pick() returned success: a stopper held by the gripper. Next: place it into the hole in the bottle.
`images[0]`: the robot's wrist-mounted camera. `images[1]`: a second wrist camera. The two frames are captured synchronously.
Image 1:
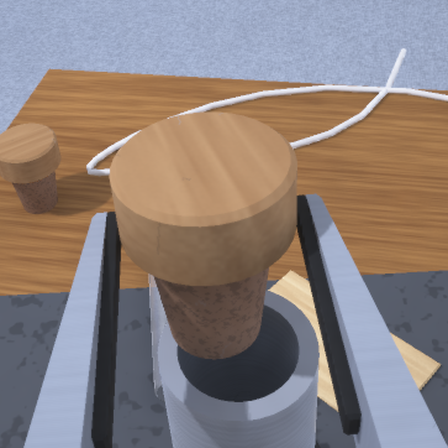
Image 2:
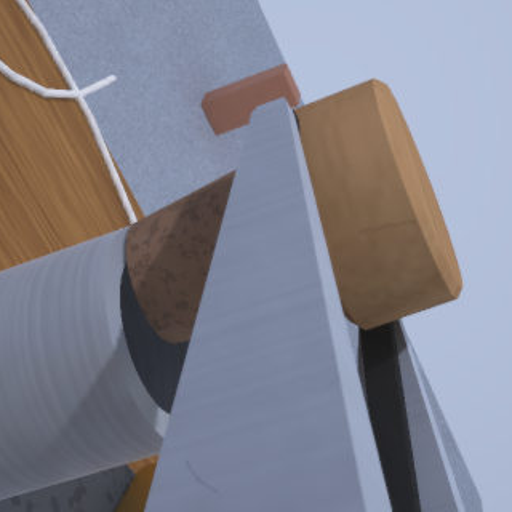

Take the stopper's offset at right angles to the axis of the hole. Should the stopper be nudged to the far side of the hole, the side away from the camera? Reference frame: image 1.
No

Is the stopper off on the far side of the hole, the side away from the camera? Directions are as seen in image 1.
Yes

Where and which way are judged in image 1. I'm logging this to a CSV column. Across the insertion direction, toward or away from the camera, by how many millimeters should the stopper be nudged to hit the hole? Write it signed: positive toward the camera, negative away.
5.3

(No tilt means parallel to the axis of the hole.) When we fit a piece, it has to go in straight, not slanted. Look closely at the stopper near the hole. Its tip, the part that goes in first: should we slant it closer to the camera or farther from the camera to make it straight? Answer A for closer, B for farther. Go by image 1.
B

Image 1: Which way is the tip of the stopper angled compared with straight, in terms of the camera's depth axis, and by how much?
Toward the camera, 3°

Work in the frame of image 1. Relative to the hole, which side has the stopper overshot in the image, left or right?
Left

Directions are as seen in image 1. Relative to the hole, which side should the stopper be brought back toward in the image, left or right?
Right

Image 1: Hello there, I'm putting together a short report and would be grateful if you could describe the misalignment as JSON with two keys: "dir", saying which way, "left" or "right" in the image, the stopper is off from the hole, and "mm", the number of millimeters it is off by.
{"dir": "left", "mm": 3.6}
